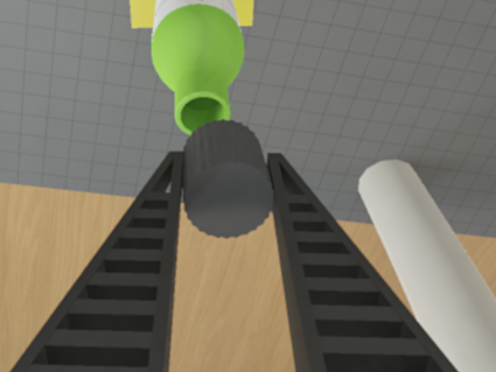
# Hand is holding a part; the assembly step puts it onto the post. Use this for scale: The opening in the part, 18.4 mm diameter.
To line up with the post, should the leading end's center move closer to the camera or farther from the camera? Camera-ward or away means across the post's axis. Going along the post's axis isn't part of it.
closer

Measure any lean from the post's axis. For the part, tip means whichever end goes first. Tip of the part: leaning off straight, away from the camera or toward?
Away

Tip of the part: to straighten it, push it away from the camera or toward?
Toward

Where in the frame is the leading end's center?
(221, 154)

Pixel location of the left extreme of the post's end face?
(175, 118)

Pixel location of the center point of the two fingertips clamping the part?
(225, 160)

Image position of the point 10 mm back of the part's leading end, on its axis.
(225, 177)

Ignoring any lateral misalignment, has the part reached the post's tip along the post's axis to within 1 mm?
no

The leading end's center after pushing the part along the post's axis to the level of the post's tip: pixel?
(218, 126)

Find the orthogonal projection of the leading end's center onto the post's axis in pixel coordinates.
(205, 142)
